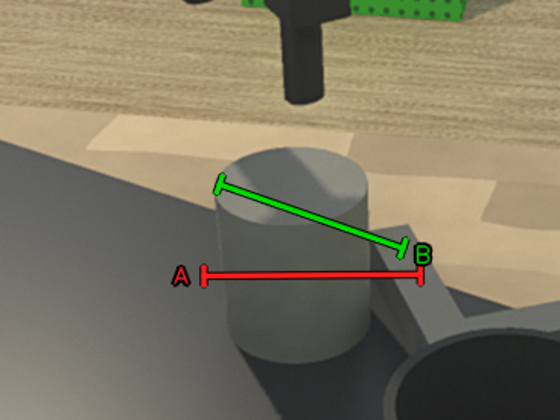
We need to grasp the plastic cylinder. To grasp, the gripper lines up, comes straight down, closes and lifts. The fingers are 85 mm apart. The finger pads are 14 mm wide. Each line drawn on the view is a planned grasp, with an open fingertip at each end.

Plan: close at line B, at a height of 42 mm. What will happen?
It's held firmly, and lifts cleanly.
